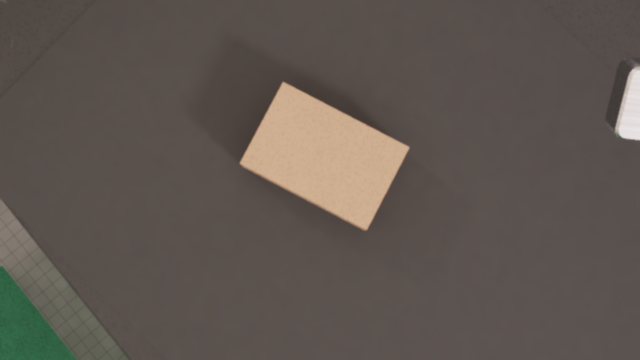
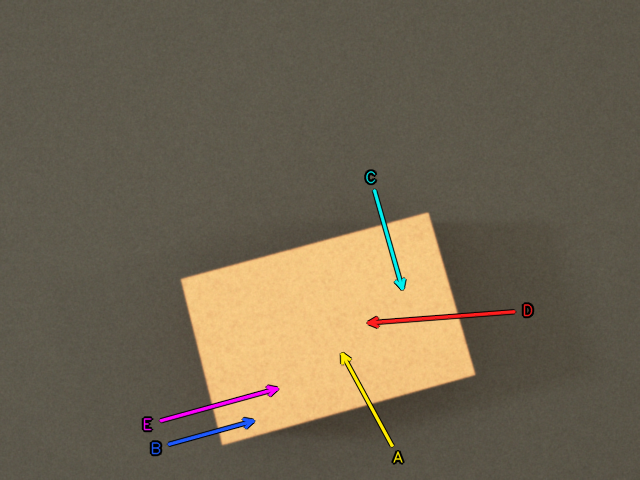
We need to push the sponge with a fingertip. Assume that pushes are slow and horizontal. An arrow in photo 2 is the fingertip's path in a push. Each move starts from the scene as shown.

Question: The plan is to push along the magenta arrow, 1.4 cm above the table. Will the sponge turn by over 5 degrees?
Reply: Yes.

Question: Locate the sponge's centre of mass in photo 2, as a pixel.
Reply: [326, 325]

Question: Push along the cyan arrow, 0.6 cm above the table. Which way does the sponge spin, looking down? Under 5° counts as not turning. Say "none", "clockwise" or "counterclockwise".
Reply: clockwise
